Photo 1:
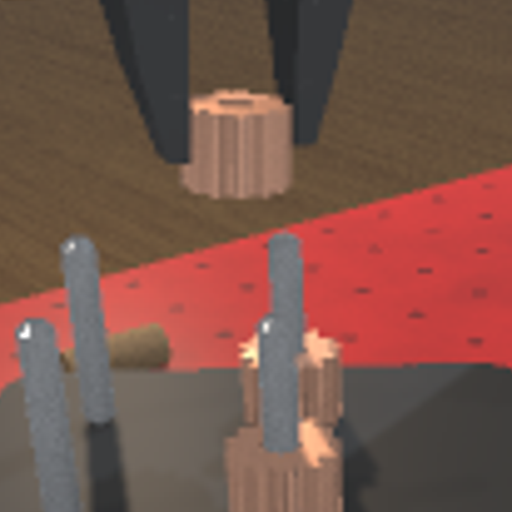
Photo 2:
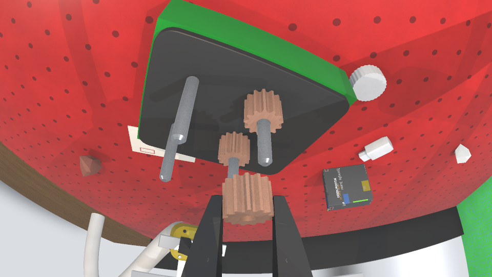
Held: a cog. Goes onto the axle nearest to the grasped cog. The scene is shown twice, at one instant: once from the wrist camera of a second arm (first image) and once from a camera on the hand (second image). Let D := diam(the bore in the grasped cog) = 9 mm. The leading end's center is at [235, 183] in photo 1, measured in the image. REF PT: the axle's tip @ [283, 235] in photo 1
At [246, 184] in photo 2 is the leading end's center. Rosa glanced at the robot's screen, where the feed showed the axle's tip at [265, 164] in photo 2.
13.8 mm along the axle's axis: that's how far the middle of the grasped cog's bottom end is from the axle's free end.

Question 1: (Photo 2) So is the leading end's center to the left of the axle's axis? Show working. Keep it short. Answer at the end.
Leading end at [246, 184], axle at [265, 164]
Gap along the axis ≈ 13.8 mm
Pushed straight on, it lands at [246, 161]
Its miss has a component of 18.5 px to the left
Scale that way ≈ 1.77 px/mm
Offset = 18.5 / 1.77 = 10.5 mm
Answer: yes
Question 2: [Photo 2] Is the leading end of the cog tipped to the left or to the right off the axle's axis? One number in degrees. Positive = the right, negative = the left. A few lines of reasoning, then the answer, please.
Leading end at [246, 184]
10 mm back along its center line: [247, 201]
If it were straight, that would be at [246, 201]
The difference has a component of 1.3 px to the right
At about 1.96 px/mm, that's 1.3 / 1.96 = 0.7 mm
Its back end leans asin(0.7 / 10) = 4° that way, so its leading end points to the left
Answer: -4
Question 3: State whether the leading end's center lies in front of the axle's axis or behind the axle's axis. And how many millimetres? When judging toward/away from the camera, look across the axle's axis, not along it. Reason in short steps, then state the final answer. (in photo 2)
Photo 2: leading end at [246, 184], axle at [265, 164]
Photo 1: leading end at [235, 183], axle at [283, 235]
Let g be the gap along the axis, d the offset away from photo 2's camera, and s the offset to the right in photo 2
s ≈ -10.5 mm
In photo 2 it looks 10.0 mm out along the axis: 0.86 g + 0.51 d + 0.02 s = 10.0
In photo 1 it looks 12.5 mm out along the axis: 0.94 g - 0.31 d + 0.14 s = 12.5
Solving: g = 13.8 mm, d = -3.2 mm
Answer: 3.2 mm in front
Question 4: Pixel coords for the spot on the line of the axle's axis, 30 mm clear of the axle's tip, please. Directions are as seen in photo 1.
[277, 113]
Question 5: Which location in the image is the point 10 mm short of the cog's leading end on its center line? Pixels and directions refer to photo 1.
[235, 142]
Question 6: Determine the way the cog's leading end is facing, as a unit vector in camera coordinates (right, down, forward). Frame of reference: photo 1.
[-0.05, 0.89, 0.45]
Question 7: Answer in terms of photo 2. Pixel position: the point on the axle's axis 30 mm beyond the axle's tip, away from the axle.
[266, 214]
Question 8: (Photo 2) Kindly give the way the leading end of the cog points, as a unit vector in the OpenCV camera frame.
[-0.05, -0.80, 0.60]
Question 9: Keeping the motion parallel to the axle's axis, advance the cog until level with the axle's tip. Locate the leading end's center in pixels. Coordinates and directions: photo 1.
[239, 238]
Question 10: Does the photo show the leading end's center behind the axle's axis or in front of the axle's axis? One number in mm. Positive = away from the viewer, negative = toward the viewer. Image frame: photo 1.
-1.2
